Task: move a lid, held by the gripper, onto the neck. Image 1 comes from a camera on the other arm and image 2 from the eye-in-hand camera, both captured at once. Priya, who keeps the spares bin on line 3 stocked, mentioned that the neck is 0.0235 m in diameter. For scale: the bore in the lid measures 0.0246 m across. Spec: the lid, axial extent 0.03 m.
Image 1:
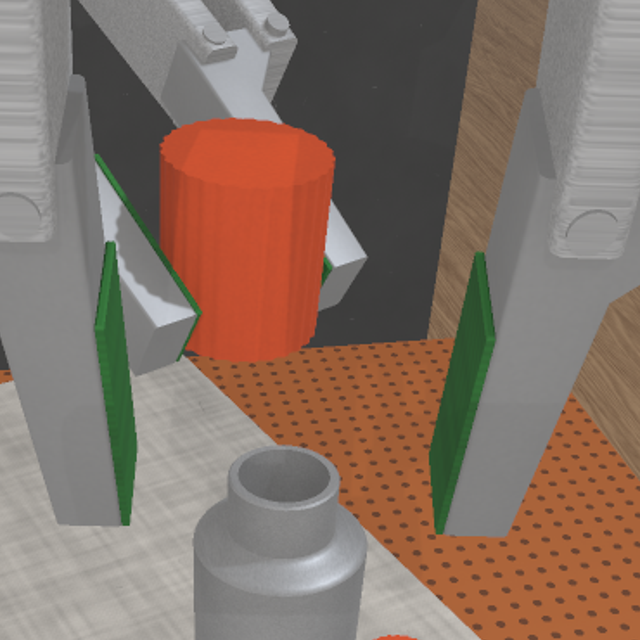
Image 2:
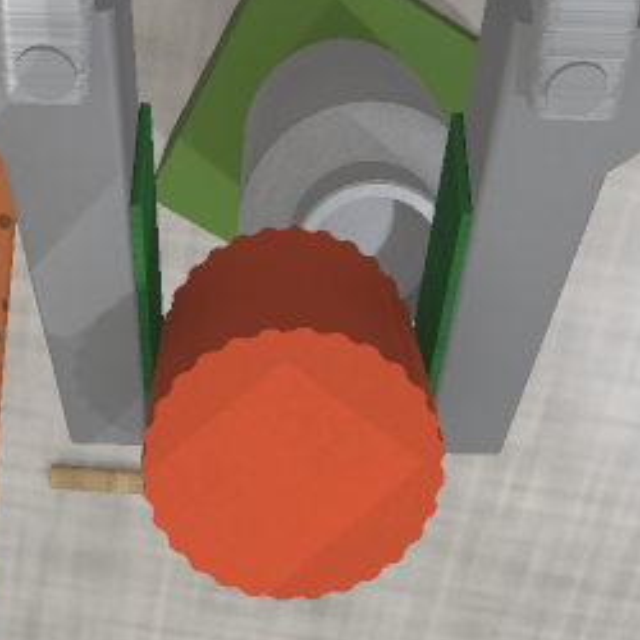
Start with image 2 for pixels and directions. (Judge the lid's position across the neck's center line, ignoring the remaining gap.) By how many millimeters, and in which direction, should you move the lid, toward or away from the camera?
3.4 mm away from the camera

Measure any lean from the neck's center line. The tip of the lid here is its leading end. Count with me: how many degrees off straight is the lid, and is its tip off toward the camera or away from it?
3 degrees, toward the camera.

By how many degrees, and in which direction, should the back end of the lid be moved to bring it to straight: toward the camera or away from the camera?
3°, toward the camera

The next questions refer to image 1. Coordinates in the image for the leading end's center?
(237, 320)

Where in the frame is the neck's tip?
(284, 475)

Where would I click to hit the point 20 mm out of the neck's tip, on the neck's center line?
(288, 390)

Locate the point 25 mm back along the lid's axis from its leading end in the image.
(246, 181)

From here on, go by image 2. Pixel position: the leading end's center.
(287, 350)

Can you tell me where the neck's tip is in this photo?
(373, 267)

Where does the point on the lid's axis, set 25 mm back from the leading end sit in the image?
(291, 449)

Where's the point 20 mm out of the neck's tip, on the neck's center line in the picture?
(385, 311)

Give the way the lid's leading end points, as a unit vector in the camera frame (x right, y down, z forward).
[0.00, -0.53, 0.85]

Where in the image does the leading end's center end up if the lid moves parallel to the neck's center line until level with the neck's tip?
(282, 259)

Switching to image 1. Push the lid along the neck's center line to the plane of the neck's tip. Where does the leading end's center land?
(234, 494)
